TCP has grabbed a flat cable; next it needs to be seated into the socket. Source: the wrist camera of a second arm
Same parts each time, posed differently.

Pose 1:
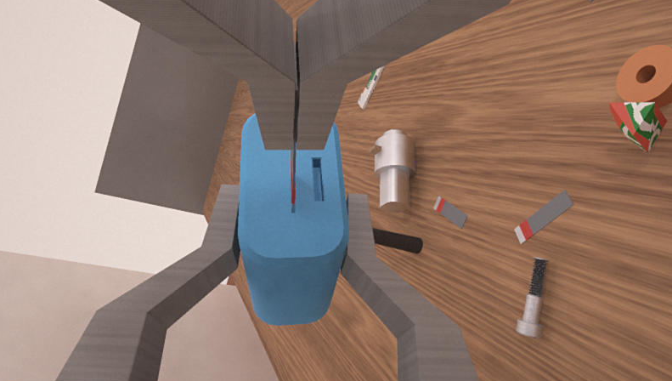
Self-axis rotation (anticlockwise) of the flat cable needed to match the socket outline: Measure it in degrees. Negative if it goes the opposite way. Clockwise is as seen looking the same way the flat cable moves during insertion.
0
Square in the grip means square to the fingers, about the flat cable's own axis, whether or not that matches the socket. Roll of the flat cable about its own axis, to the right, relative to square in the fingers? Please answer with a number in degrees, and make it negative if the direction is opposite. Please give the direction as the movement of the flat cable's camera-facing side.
0
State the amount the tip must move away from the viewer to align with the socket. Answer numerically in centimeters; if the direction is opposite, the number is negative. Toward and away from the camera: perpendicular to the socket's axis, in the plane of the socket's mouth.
0.4
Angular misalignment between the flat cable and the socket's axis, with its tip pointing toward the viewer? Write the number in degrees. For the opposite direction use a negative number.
0
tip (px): (292,192)

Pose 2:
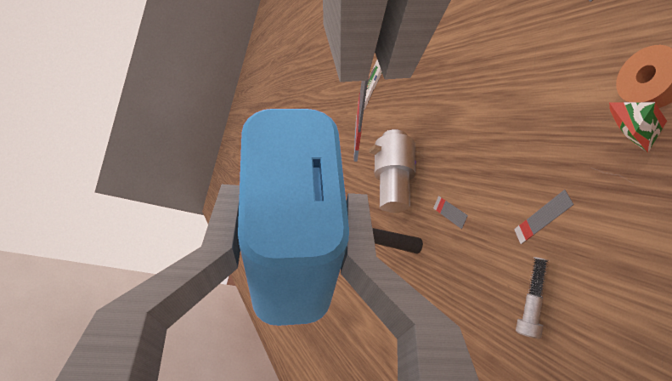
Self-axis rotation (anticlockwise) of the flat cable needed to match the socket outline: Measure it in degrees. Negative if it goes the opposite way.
8
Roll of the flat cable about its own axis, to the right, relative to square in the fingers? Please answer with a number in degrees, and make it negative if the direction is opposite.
-15
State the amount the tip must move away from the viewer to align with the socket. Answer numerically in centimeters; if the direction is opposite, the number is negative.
-0.5
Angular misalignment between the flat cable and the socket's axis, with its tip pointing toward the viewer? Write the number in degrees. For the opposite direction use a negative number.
-1
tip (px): (356,142)

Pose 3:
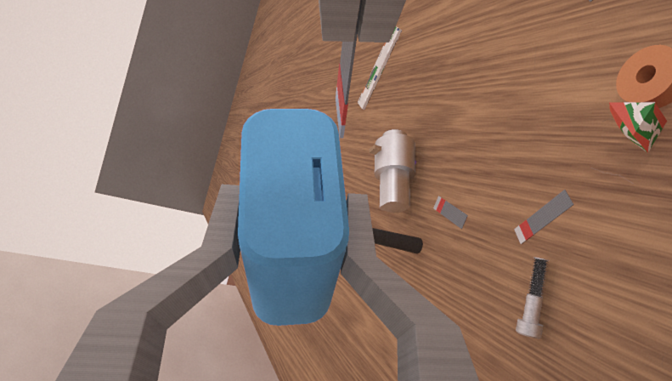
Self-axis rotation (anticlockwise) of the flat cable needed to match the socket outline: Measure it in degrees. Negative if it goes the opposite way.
0
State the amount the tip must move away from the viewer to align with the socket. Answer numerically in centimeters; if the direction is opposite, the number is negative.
-0.5
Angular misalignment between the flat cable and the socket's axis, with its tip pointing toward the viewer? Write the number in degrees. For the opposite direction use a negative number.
-1
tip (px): (339,117)

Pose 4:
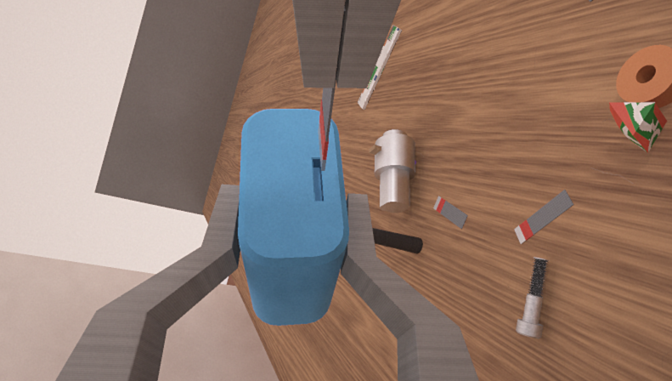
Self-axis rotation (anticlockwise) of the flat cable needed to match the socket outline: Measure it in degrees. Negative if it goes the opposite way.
0
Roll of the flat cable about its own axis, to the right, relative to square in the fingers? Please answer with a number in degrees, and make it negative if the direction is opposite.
0
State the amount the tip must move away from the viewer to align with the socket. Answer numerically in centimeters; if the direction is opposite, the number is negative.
0.0
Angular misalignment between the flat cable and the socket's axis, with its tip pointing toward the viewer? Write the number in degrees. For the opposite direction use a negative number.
0
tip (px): (321,150)

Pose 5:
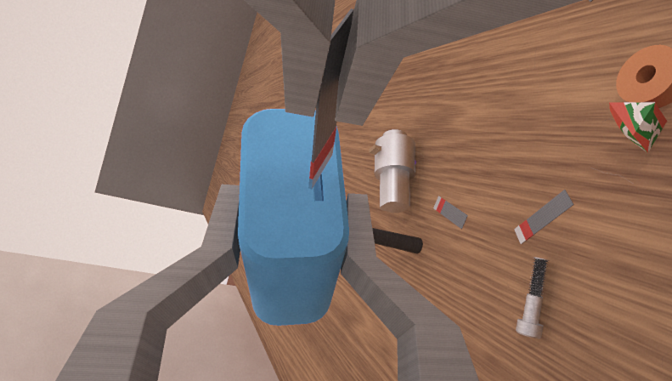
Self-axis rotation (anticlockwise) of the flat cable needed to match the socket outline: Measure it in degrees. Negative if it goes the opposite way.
30
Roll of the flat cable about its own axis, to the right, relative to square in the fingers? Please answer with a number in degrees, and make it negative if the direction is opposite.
-21
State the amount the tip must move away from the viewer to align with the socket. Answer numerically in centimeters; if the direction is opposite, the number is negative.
0.1
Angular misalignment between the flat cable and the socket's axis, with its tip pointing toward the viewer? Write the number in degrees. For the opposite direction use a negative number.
0
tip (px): (320,171)

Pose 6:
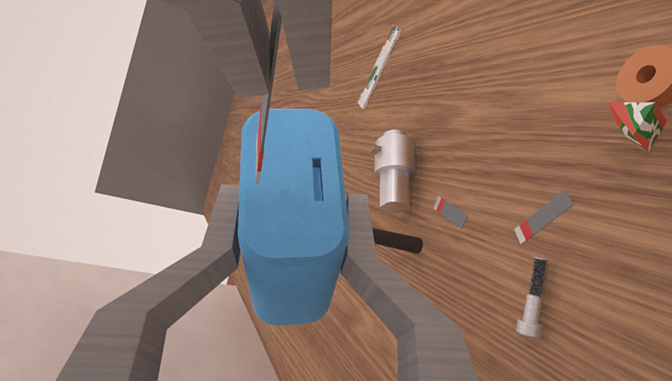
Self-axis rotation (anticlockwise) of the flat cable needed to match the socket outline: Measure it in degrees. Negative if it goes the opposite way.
0
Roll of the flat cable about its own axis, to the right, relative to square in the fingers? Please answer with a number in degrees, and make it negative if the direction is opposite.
1
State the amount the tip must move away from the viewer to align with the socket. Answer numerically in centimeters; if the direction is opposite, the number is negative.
0.4
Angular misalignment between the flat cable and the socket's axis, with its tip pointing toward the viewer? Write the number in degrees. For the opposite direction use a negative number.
4
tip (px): (257,162)

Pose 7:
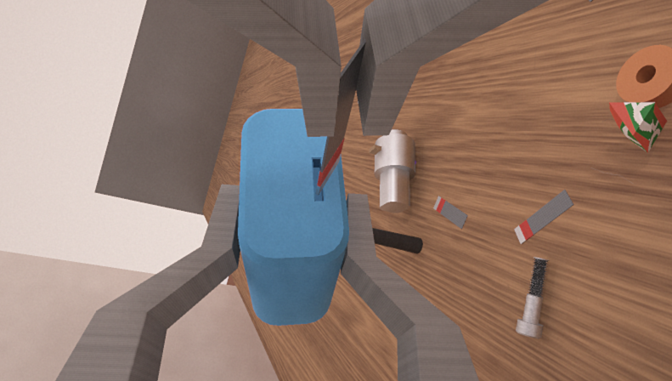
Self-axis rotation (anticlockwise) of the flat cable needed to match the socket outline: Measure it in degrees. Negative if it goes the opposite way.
31
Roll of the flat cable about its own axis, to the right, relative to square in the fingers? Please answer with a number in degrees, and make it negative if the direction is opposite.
-31
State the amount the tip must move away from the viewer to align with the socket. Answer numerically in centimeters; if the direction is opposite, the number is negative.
0.0
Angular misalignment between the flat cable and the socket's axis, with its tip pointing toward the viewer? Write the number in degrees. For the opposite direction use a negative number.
-2
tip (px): (327,177)

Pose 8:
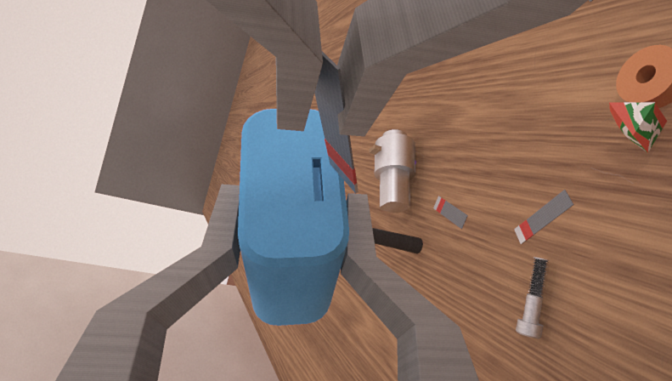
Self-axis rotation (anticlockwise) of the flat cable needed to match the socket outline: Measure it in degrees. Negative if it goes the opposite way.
-30
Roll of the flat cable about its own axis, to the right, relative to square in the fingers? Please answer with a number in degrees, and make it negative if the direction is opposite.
30
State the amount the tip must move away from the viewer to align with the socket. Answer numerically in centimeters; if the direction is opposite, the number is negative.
-0.1
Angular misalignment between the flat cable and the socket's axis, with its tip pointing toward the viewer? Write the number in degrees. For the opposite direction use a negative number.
-2
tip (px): (343,177)
